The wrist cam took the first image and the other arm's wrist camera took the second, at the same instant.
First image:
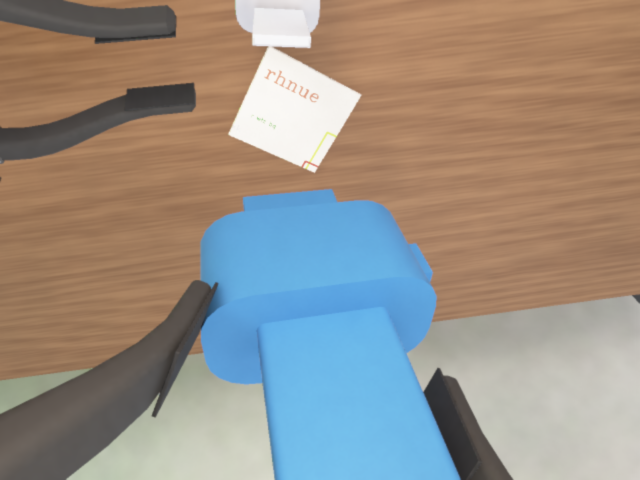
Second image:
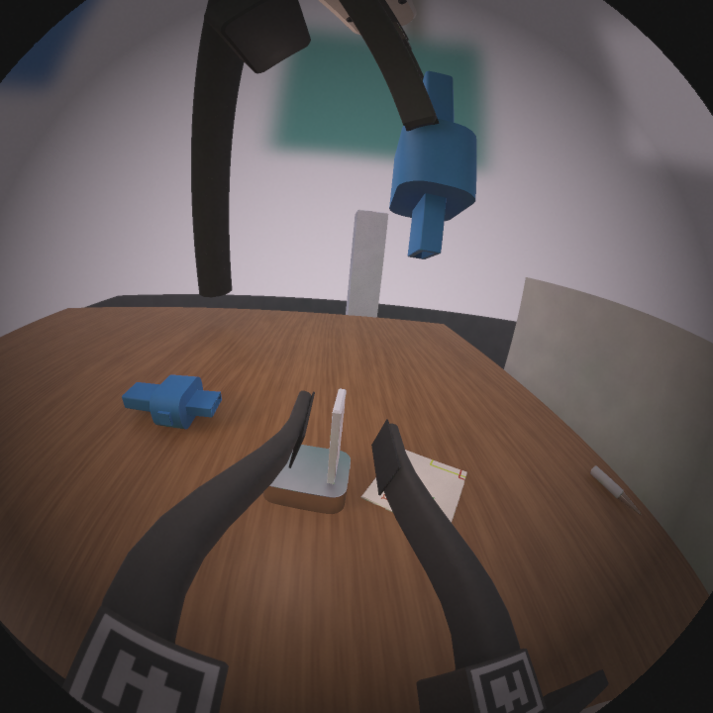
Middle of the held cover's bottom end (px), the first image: (288, 204)
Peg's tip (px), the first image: (281, 41)
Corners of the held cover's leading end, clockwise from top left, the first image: (242, 196), (332, 188), (331, 211), (244, 219)
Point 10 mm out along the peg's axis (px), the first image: (282, 48)
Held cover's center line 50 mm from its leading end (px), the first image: (321, 326)
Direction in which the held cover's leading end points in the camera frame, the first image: [-0.21, -0.63, 0.75]
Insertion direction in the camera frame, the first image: [-0.10, -0.62, 0.78]
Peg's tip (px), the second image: (339, 398)
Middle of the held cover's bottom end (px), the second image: (422, 255)
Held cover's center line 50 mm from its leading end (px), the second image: (431, 153)
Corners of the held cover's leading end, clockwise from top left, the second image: (407, 256), (419, 249), (441, 253), (424, 259)
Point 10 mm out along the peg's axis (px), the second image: (341, 381)
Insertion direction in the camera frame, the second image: [-0.09, 0.93, 0.36]
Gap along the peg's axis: 74 mm
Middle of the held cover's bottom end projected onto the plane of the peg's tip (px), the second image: (397, 405)
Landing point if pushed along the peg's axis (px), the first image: (281, 111)
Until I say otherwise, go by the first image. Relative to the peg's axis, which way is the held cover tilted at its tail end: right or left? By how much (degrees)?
Right, 6 degrees
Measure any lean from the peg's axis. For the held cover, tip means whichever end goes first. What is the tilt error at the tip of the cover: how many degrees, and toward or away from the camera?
2° toward the camera
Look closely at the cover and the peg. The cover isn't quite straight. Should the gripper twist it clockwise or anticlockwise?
clockwise
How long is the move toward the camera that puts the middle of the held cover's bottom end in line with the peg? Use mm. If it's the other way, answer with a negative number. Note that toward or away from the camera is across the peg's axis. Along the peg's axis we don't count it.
+29
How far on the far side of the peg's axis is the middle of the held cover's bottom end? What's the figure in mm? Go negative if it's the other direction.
+29
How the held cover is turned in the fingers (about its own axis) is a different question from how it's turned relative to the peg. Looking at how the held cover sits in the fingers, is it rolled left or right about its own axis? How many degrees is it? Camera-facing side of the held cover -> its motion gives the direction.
Left, 21 degrees
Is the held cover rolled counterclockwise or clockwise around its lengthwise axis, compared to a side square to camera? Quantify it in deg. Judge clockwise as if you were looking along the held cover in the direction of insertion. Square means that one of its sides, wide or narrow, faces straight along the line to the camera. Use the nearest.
Clockwise, 11 degrees
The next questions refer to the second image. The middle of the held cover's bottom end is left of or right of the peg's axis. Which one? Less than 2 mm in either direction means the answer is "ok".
Right
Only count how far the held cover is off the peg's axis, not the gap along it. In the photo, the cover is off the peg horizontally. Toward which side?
The right side
